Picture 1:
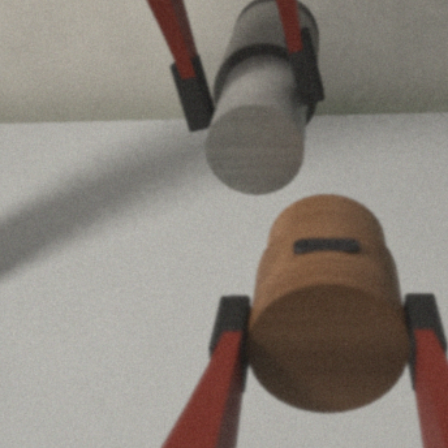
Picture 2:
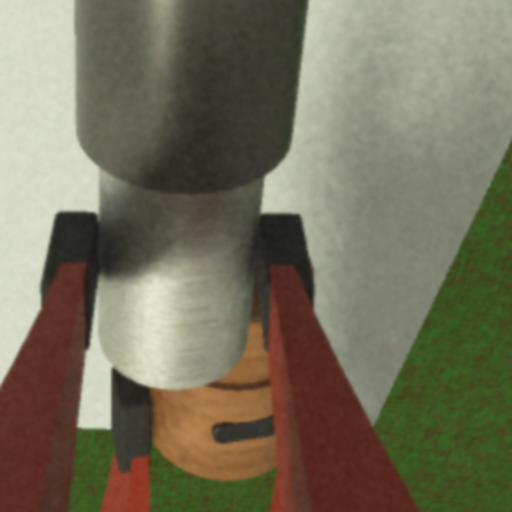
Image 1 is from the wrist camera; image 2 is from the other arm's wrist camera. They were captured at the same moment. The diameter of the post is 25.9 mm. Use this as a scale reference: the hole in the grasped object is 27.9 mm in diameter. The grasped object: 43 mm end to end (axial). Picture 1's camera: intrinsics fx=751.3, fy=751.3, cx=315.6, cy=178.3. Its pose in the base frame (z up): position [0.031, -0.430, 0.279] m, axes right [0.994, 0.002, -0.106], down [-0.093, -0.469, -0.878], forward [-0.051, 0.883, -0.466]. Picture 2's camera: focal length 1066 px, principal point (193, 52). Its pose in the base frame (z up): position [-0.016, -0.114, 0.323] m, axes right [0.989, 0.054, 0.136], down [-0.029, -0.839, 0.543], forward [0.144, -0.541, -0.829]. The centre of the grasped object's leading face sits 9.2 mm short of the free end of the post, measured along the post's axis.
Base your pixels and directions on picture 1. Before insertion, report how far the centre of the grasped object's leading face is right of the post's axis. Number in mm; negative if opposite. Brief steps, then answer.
Leading end at (326, 245), post at (254, 151)
Gap along the axis ≈ 9.2 mm
Pushed straight on, it lands at (326, 228)
Its miss has a component of 77.1 px right
Scale that way ≈ 3.75 px/mm
Offset = 77.1 / 3.75 = 20.6 mm
So: +20.6
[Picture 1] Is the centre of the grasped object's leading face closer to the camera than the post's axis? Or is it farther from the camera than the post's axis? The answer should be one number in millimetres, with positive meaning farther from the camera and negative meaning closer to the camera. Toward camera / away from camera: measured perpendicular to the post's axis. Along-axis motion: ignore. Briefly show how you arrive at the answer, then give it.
Picture 1: leading end at (326, 245), post at (254, 151)
Picture 2: leading end at (236, 266), post at (173, 330)
Let g be the gap along the axis, d the offset away from picture 1's camera, and s the offset to the right in picture 1
s ≈ 20.6 mm
In picture 1 it looks 20.8 mm out along the axis: 0.42 g + 0.9 d - 0.11 s = 20.8
In picture 2 it looks -13.0 mm out along the axis: 0.7 g - 0.67 d - 0.25 s = -13.0
Solving: g = 9.2 mm, d = 21.3 mm
So: +21.3
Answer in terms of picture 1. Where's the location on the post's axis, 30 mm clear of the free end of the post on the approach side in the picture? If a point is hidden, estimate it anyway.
(244, 205)
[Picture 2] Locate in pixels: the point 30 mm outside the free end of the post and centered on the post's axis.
(166, 446)
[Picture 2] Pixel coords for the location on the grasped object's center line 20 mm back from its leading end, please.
(230, 338)
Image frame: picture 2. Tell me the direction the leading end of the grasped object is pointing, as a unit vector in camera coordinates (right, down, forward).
[0.05, -0.86, -0.51]
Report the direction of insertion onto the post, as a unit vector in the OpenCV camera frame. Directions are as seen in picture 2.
[0.05, -0.86, -0.51]
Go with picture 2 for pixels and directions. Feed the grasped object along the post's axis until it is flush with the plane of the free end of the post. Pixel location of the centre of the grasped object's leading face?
(240, 231)
